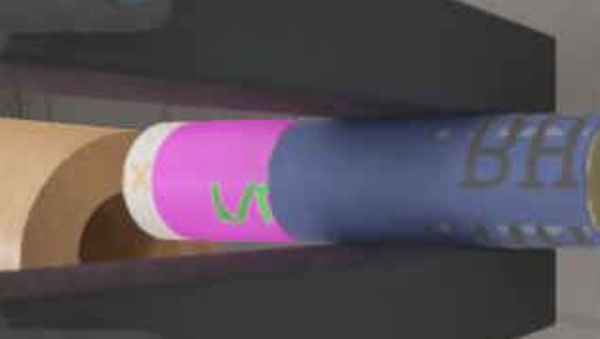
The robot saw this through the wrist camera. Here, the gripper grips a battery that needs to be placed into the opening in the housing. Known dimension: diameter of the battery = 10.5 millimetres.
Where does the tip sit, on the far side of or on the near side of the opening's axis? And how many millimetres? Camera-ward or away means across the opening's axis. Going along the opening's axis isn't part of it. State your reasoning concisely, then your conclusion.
Tip at (168, 180), opening at (130, 247)
Gap along the axis ≈ 6.9 mm
Pushed straight in, it lands at (113, 174)
Its miss has a component of 30.8 px to the near side
Scale that way ≈ 9.21 px/mm
Offset = 30.8 / 9.21 = 3.3 mm
Answer: Near side, 3.3 mm
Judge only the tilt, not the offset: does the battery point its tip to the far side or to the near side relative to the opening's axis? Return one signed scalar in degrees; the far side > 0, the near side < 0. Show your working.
Tip at (168, 180)
30 mm back along its center line: (457, 180)
If it were straight, that would be at (446, 213)
The difference has a component of 7.3 px to the far side
At about 7.38 px/mm, that's 7.3 / 7.38 = 1.0 mm
Its tail end leans asin(1.0 / 30) = 2° that way, so its tip points to the near side
Answer: -2
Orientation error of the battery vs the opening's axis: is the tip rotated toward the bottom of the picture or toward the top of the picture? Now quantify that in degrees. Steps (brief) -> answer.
Tip at (168, 180)
30 mm back along its center line: (457, 180)
If it were straight, that would be at (446, 213)
The difference has a component of 34.7 px toward the top of the picture
At about 12.47 px/mm, that's 34.7 / 12.47 = 2.8 mm
Its tail end leans asin(2.8 / 30) = 5° that way, so its tip points toward the bottom of the picture
Answer: Down, 5°
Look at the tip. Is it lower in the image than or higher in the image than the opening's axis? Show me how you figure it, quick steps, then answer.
Tip at (168, 180), opening at (130, 247)
Gap along the axis ≈ 6.9 mm
Pushed straight in, it lands at (113, 174)
Its miss has a component of 70.0 px toward the top of the picture
Scale that way ≈ 10.8 px/mm
Offset = 70.0 / 10.8 = 6.5 mm
Answer: Higher
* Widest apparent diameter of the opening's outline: 118 px
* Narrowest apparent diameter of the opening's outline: 97 px
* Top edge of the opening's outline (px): (141, 190)
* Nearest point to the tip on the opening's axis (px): (185, 255)
